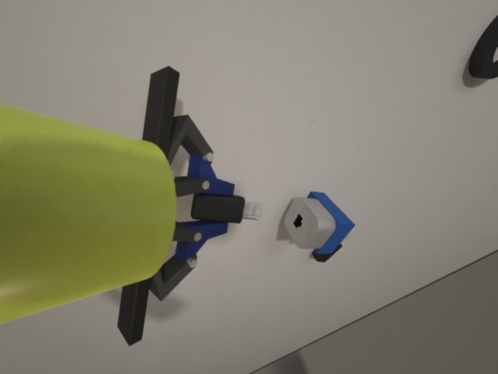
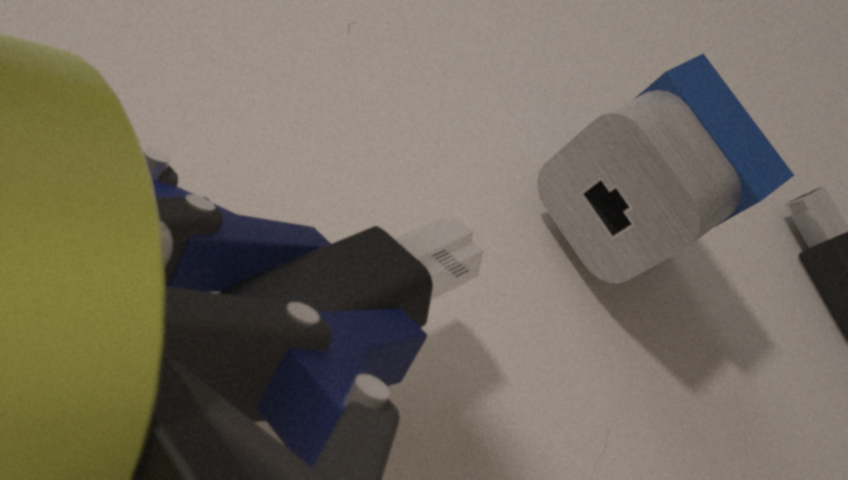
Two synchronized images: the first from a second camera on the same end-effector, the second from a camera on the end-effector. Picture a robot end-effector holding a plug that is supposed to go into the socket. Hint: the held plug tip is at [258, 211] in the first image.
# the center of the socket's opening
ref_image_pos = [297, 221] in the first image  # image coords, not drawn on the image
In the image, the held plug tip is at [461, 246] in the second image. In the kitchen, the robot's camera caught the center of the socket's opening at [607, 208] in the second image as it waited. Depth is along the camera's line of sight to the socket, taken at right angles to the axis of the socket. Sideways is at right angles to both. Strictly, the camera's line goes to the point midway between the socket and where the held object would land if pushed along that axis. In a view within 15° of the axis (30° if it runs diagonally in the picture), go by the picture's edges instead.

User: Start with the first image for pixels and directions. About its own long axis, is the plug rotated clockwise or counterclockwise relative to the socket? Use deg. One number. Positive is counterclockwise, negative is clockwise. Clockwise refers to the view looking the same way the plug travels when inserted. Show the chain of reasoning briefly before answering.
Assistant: Across its tip, its midline runs from [257, 219] to [260, 203]
Matched to the socket, that would run from [255, 217] to [261, 205]
So it's rolled about 30° counterclockwise
Answer: 30

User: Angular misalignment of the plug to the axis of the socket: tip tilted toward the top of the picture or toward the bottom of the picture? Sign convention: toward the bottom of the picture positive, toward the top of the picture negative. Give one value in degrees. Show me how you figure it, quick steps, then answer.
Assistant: Tip at [258, 211]
30 mm back along its center line: [219, 206]
If it were straight, that would be at [218, 209]
The difference has a component of 2.1 px toward the top of the picture
At about 1.51 px/mm, that's 2.1 / 1.51 = 1.4 mm
Its back end leans asin(1.4 / 30) = 3° that way, so its tip points toward the bottom of the picture
Answer: 3

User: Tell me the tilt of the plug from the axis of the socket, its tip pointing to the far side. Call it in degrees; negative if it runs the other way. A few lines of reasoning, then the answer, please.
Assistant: If it were straight, the plug would be seen about 63° from end-on
It's seen about 61° from end-on
Its back end leans 63 - 61 = 2° to the near side, so its tip points to the far side
Answer: 2

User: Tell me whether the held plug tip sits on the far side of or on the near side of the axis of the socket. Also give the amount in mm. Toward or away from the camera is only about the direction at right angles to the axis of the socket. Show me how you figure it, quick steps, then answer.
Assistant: The first image: tip at [258, 211], socket at [297, 221]
The second image: tip at [461, 246], socket at [607, 208]
Let g be the gap along the axis, d the offset away from the first image's camera, and s the offset downward in the first image
s ≈ -5.9 mm
In the first image it looks 27.3 mm out along the axis: 0.78 g + 0.62 d + 0.01 s = 27.3
In the second image it looks -8.8 mm across the axis (down is positive): 0.69 d + 0.72 s = -8.8
Solving: g = 40.3 mm, d = -6.6 mm
Answer: Near side, 6.6 mm
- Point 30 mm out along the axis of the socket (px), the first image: [266, 219]
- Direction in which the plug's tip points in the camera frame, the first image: [0.90, 0.14, 0.41]
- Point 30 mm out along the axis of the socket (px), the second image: [518, 263]
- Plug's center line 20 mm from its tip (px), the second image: [378, 285]
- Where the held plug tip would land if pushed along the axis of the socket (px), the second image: [587, 174]
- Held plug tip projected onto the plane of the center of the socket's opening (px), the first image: [303, 214]
